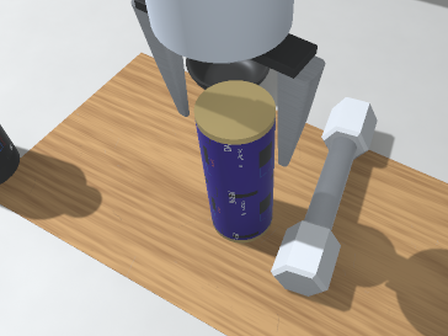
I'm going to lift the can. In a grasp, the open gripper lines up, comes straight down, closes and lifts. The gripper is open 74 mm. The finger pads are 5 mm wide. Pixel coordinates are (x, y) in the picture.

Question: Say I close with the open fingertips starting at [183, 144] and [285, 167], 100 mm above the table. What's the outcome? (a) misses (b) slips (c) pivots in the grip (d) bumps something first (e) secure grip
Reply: e
